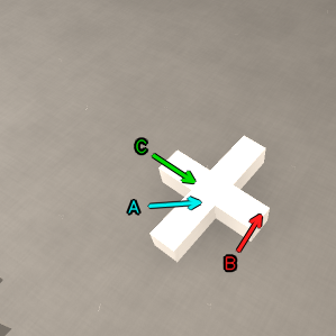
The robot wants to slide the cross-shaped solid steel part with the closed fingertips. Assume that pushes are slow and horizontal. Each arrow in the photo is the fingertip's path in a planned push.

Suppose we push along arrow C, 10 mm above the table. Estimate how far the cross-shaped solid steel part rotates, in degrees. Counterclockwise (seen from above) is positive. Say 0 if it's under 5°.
0
